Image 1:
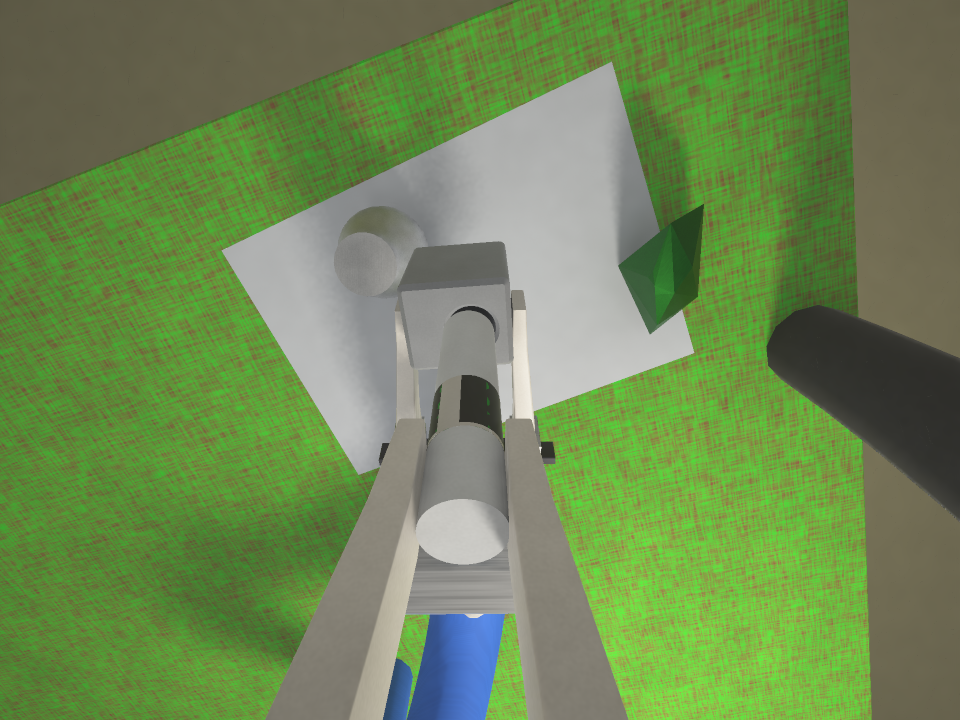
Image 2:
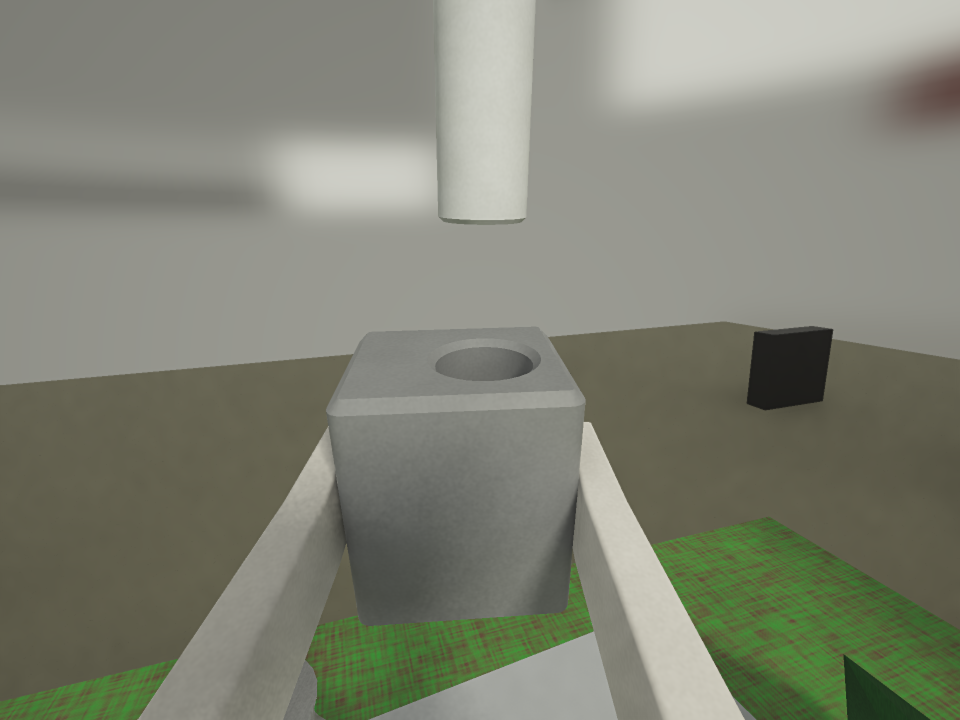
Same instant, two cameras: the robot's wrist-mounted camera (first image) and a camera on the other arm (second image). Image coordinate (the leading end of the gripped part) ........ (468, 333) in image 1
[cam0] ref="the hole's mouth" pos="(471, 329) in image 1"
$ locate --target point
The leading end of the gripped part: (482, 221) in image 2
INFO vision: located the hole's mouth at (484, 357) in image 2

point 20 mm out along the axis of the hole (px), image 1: (470, 352)
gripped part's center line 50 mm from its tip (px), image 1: (466, 412)
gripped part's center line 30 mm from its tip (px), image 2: (483, 58)
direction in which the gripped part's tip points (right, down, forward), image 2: [-0.01, 0.93, 0.37]
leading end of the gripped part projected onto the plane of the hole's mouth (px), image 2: (483, 338)
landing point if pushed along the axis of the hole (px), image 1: (470, 304)
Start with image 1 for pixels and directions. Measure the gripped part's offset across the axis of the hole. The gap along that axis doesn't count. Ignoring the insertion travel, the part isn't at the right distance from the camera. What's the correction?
Move it farther from the camera.
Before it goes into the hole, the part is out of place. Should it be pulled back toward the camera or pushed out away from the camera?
Pushed out
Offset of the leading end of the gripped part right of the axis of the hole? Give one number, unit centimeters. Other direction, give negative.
-0.11
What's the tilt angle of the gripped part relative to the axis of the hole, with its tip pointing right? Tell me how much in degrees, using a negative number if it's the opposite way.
-1
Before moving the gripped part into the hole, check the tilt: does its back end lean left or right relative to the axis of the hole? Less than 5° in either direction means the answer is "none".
none
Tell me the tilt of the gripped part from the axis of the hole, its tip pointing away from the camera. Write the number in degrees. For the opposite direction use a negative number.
1
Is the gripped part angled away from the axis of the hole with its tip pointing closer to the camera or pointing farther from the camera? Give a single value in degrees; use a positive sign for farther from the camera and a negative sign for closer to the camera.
1
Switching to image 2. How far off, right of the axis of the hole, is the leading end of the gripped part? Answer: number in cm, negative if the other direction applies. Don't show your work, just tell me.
-0.02
